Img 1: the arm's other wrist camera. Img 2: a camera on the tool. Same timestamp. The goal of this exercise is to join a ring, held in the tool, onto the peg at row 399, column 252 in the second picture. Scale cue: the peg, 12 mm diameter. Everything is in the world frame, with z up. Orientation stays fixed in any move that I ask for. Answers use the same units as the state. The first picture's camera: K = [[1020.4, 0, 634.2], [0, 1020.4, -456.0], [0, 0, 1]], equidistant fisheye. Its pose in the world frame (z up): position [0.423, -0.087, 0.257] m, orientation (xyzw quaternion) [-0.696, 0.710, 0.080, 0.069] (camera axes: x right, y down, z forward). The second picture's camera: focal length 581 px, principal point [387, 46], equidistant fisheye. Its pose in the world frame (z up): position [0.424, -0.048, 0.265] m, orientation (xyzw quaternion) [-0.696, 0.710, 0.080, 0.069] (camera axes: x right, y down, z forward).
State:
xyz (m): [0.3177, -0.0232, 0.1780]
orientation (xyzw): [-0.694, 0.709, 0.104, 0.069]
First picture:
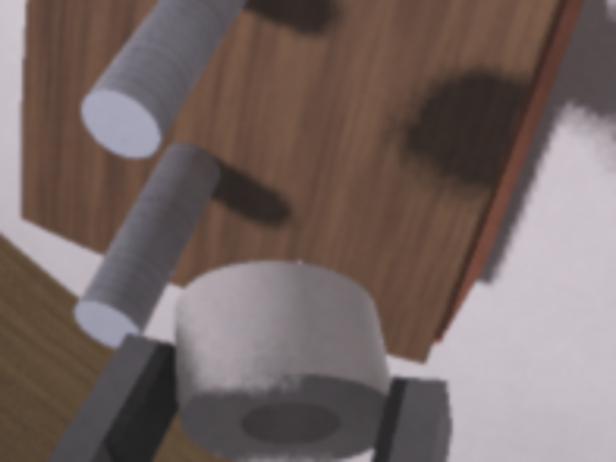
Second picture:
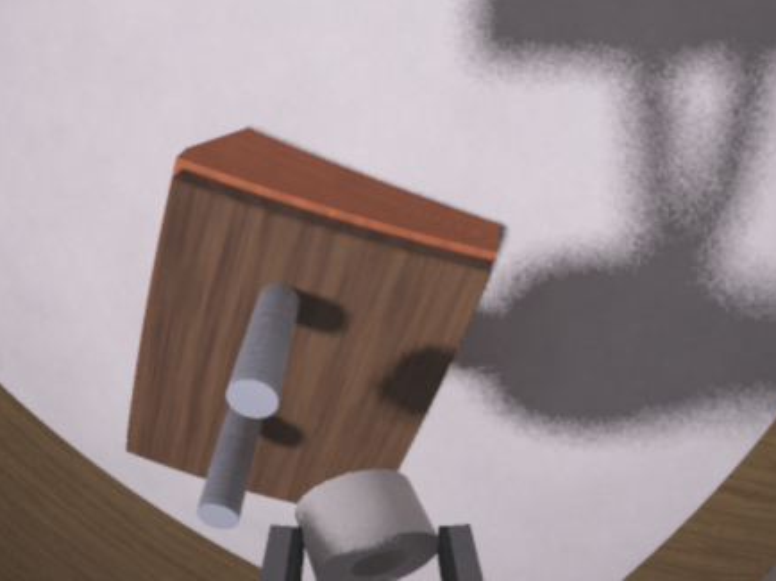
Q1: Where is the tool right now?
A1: [0.3177, -0.0232, 0.1780]
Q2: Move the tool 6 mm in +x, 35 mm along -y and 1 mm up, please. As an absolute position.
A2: [0.3237, -0.0582, 0.1790]
